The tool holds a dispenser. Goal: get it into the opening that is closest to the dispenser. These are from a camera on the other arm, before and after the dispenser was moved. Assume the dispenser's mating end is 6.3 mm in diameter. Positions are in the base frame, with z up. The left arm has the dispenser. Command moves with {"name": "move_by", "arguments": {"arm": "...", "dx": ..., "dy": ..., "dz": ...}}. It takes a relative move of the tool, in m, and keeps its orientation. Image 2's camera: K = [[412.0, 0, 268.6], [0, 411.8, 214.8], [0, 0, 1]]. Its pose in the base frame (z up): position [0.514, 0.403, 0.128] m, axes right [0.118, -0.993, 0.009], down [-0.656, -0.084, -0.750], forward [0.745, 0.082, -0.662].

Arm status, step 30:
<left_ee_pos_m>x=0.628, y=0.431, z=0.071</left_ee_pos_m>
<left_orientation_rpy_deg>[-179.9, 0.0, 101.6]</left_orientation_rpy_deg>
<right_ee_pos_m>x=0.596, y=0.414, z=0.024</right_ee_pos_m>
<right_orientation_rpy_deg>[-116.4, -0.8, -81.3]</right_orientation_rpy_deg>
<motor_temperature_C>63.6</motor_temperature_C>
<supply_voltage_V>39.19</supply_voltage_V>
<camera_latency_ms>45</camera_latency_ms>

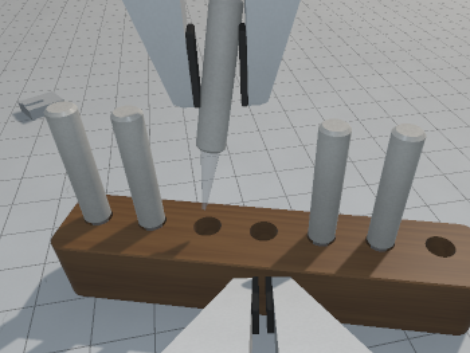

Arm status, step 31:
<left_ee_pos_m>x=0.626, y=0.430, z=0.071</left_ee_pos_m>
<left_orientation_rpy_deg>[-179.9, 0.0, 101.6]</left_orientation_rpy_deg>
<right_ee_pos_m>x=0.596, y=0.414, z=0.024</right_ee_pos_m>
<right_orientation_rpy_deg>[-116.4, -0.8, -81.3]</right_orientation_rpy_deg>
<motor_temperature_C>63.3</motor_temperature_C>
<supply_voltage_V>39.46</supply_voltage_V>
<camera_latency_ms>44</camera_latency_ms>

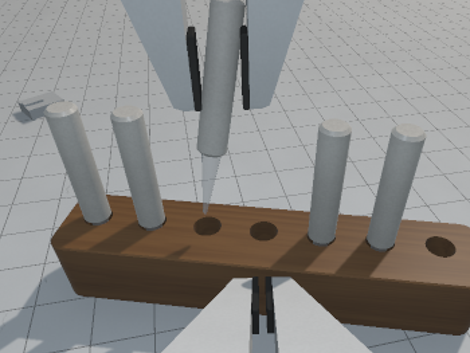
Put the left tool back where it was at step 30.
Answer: {"name": "move_by", "arguments": {"arm": "left", "dx": 0.002, "dy": 0.001, "dz": 0.000}}
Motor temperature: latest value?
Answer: 63.3 C
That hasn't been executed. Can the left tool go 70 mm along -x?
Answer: {"name": "move_by", "arguments": {"arm": "left", "dx": -0.070, "dy": 0.000, "dz": 0.000}}
